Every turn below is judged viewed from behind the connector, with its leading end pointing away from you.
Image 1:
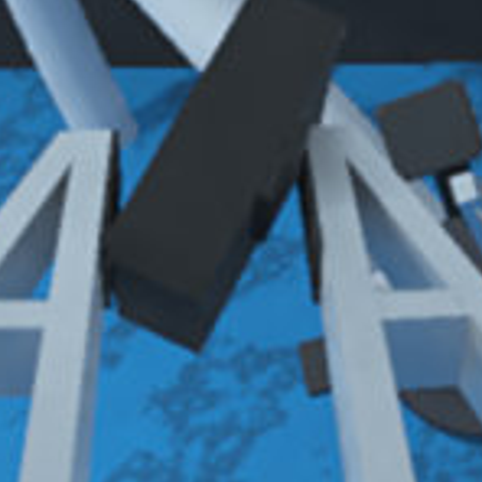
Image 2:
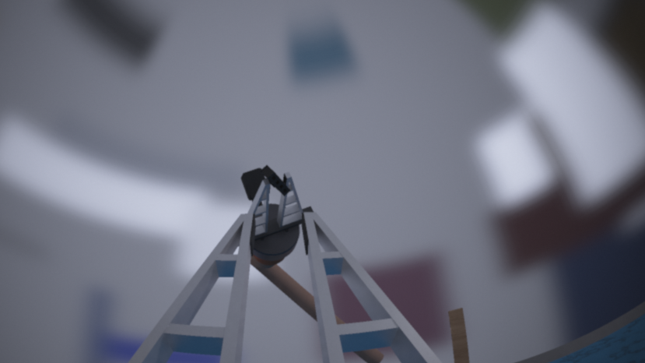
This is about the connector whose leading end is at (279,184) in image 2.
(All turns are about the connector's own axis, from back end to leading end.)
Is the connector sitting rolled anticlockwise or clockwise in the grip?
Clockwise
